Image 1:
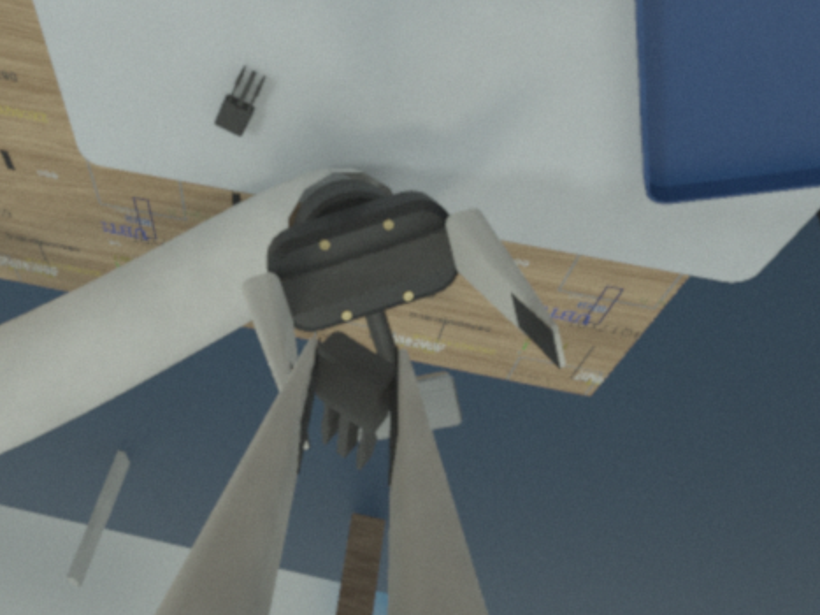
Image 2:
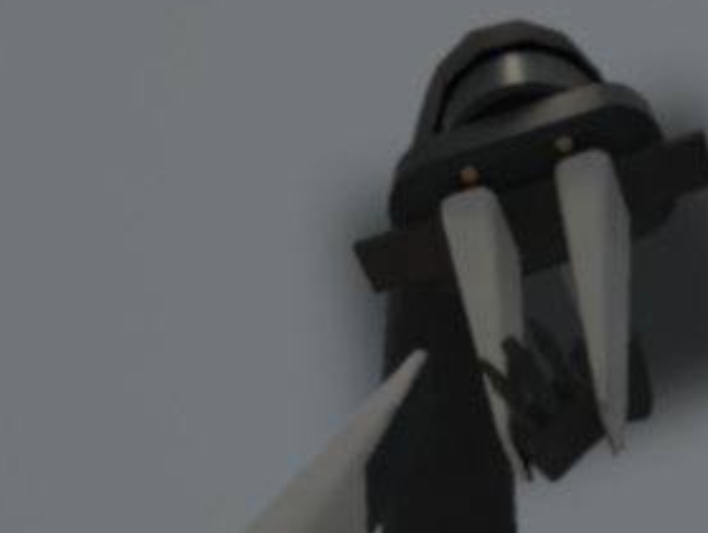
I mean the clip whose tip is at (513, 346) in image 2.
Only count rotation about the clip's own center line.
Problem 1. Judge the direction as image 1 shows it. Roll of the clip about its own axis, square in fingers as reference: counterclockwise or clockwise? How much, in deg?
clockwise, 31 deg
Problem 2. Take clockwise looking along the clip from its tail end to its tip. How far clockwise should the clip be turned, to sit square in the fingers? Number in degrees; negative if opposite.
-31
